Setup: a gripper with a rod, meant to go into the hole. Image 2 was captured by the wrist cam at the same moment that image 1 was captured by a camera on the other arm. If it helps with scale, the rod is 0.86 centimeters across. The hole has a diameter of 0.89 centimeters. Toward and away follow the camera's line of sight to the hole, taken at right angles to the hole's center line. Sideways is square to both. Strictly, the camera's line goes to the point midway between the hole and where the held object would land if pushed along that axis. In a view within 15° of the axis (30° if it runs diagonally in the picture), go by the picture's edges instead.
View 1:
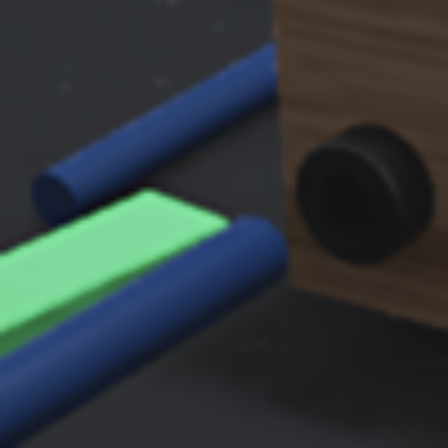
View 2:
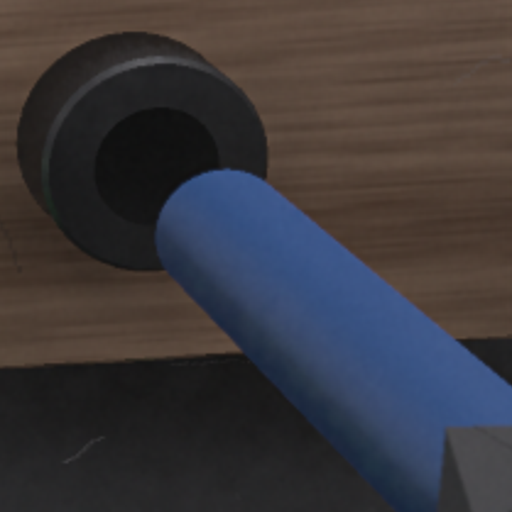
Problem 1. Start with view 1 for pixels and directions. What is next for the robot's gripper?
Move the rod 1.2 mm down in the image. Then guide it straight in.
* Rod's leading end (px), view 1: [258, 251]
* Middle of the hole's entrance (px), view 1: [347, 206]
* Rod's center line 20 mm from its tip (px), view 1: [143, 320]
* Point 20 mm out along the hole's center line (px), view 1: [243, 273]
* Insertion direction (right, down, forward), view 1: [0.47, -0.31, 0.83]
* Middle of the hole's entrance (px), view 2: [156, 167]
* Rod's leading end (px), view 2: [222, 233]
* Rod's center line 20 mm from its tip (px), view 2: [343, 346]
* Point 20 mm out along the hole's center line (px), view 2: [257, 266]
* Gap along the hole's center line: 16.0 mm
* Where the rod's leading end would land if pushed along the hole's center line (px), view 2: [144, 156]
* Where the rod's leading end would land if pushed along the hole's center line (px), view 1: [341, 198]
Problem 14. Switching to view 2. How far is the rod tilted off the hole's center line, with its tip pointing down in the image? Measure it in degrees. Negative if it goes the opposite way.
1.2
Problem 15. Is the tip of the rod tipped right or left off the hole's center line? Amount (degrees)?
0.1 deg right
